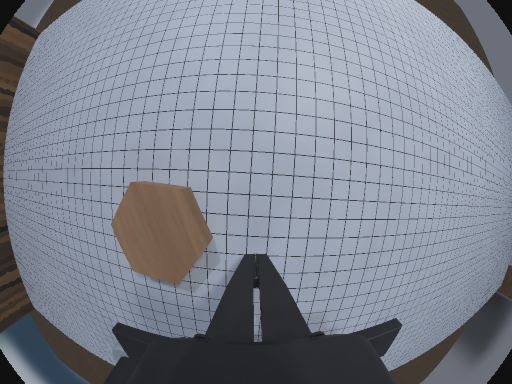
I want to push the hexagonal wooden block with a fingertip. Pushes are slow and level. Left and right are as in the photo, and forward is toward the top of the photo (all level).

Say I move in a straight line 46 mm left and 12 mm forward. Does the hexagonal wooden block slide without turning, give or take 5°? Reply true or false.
true

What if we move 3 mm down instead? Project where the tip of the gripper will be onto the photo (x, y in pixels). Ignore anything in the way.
[255, 255]
